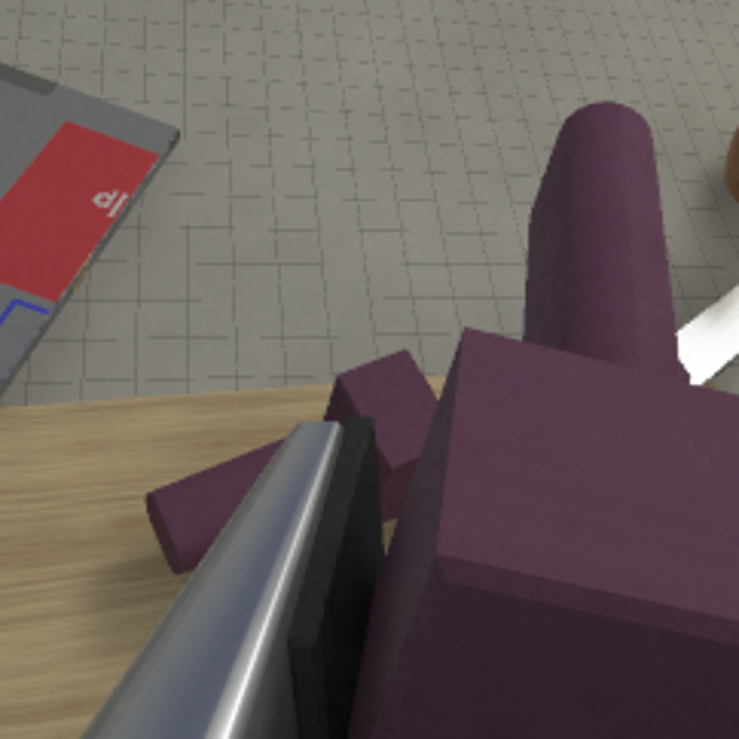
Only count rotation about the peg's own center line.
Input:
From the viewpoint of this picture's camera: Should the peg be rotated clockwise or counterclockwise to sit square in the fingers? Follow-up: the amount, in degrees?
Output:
Counterclockwise, 18 deg
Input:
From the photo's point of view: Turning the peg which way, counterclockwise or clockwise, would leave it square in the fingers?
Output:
Counterclockwise
